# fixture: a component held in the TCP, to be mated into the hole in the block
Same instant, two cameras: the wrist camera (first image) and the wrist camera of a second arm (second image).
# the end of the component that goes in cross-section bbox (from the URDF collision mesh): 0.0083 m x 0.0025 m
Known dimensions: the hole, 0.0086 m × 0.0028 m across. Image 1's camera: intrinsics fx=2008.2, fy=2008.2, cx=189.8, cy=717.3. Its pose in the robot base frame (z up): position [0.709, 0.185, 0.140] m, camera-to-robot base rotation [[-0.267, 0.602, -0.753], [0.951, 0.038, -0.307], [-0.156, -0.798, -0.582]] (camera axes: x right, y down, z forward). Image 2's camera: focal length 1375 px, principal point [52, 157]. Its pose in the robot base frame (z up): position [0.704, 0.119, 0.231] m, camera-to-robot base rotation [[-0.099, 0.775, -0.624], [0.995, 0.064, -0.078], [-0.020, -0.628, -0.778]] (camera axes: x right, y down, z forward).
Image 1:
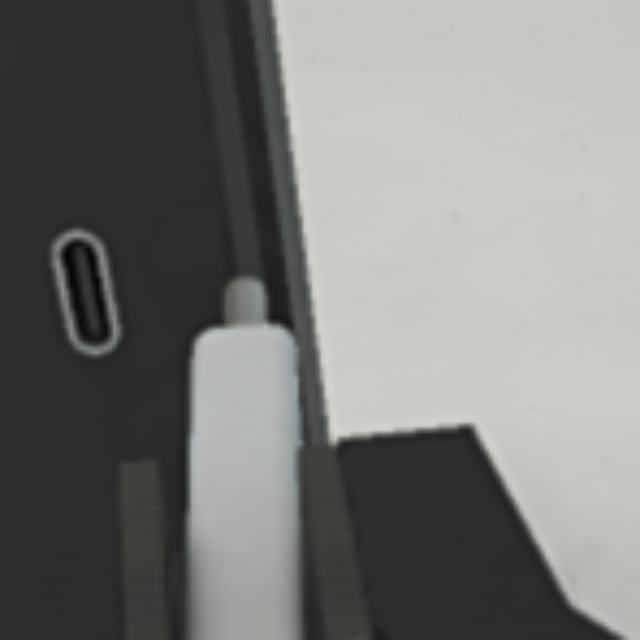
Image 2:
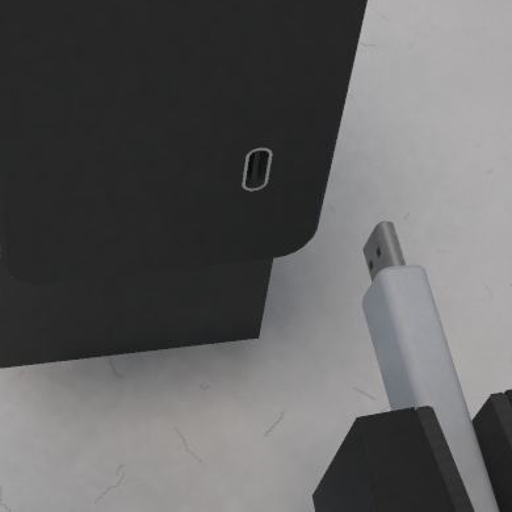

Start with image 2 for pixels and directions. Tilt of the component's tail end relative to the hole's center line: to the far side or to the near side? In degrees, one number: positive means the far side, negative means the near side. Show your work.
Tip at [377, 235]
20 mm back along its center line: [419, 377]
If it were straight, that would be at [421, 368]
The difference has a component of 10.4 px to the far side
At about 3.78 px/mm, that's 10.4 / 3.78 = 2.8 mm
Its tail end leans asin(2.8 / 20) = 8° that way, so its tip points to the near side
So: +8
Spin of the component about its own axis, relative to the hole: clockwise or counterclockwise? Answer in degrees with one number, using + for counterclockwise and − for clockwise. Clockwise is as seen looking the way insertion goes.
-4
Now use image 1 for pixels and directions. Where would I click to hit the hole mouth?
[86, 293]
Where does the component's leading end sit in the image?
[248, 331]
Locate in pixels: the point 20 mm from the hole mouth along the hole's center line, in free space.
[56, 427]
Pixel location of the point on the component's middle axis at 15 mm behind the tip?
[249, 475]
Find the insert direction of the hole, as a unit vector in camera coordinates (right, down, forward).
[0.05, -0.60, 0.80]
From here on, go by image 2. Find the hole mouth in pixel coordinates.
[256, 169]
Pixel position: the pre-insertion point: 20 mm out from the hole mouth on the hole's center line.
[290, 289]
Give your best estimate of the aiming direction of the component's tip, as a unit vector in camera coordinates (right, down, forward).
[-0.14, -0.85, 0.51]
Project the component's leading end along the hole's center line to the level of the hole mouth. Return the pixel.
[348, 148]
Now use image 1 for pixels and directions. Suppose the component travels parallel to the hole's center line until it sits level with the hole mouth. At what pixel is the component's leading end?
[254, 238]
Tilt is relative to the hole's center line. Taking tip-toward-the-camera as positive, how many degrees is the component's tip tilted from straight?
7 degrees
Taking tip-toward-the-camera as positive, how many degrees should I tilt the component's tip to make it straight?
-7 degrees
